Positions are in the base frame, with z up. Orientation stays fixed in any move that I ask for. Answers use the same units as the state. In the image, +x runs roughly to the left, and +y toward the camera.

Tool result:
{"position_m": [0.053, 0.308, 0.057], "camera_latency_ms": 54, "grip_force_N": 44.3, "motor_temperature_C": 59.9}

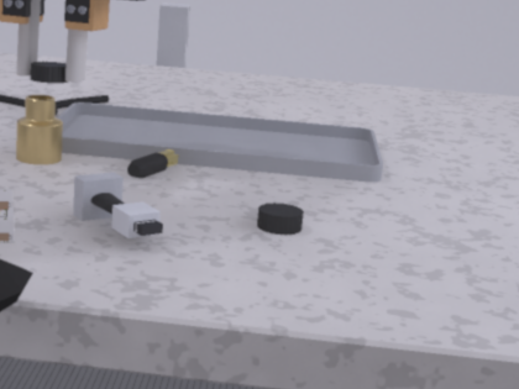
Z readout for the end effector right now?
0.057
